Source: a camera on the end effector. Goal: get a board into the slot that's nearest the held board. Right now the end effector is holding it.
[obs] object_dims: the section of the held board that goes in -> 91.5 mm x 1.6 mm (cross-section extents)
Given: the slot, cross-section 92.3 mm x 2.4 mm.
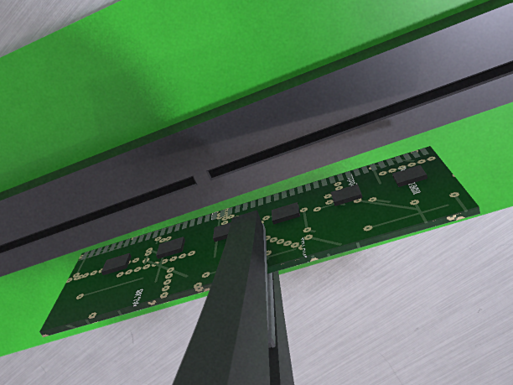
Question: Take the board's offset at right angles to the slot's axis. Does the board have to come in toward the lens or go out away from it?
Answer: in
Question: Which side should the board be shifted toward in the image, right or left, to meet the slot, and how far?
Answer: Right, 30.8 mm
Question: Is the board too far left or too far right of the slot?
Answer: left
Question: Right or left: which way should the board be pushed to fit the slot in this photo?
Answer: It should be pushed to the right.
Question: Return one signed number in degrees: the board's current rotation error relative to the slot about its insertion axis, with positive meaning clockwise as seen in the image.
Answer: 4
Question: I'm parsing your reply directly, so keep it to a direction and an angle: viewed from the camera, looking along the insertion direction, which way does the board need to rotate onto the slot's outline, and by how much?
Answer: counterclockwise 4°
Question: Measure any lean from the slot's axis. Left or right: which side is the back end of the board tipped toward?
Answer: Right
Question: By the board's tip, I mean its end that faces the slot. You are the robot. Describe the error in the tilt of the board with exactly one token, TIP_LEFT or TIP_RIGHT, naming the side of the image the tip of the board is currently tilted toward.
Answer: TIP_LEFT
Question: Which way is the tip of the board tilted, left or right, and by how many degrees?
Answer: Left, 4 degrees
